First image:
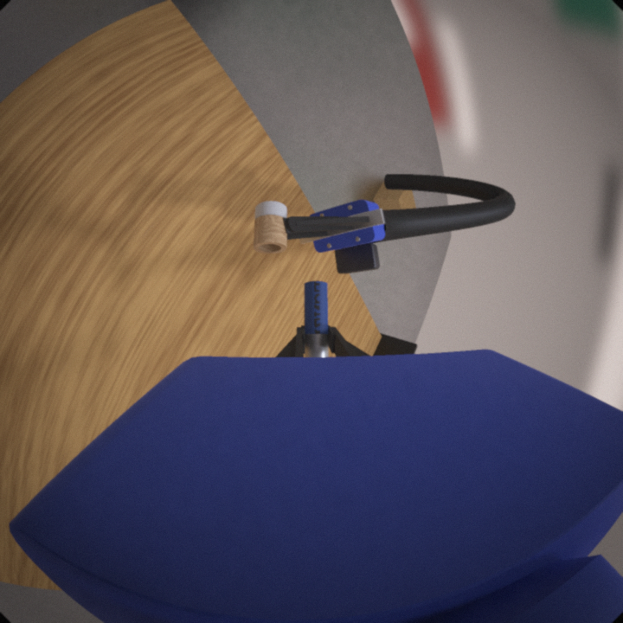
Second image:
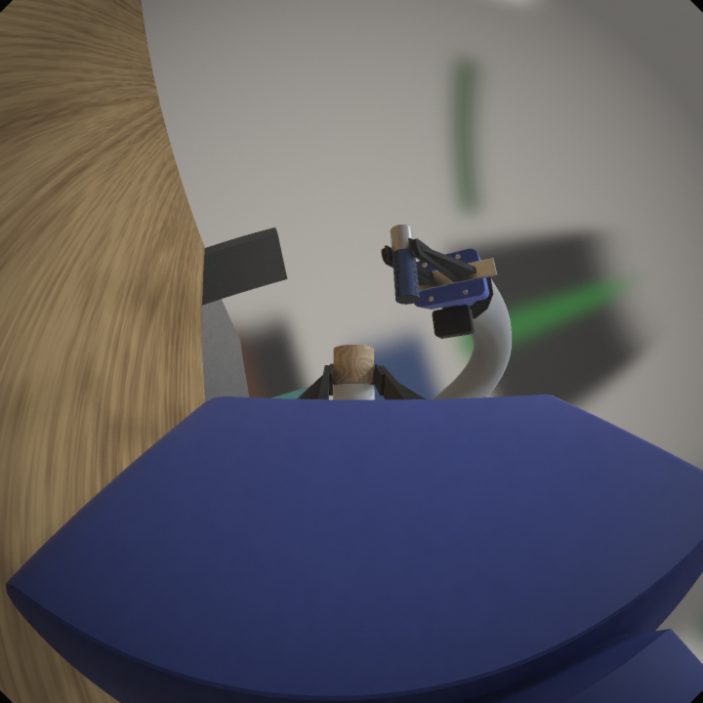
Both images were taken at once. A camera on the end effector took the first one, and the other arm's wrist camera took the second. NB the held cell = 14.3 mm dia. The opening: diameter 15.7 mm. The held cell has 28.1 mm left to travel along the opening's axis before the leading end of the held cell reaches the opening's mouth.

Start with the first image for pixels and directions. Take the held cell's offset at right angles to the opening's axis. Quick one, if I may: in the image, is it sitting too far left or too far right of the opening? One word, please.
right
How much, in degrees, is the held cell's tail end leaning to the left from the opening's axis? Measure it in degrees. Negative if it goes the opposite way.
1
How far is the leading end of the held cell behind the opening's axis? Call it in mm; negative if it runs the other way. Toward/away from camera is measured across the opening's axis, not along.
-12.7
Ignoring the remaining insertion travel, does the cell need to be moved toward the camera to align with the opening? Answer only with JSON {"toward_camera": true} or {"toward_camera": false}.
{"toward_camera": false}
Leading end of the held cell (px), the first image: [315, 283]
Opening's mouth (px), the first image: [270, 248]
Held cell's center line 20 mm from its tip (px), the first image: [316, 315]
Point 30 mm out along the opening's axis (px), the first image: [269, 291]
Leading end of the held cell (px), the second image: [407, 300]
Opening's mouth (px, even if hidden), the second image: [353, 349]
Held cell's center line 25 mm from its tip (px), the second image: [404, 263]
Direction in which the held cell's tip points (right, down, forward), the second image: [0.01, 0.97, -0.24]
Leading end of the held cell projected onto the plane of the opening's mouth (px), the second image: [410, 347]
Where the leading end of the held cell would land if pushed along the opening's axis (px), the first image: [314, 240]
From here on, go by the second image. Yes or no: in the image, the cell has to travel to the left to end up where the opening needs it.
Yes
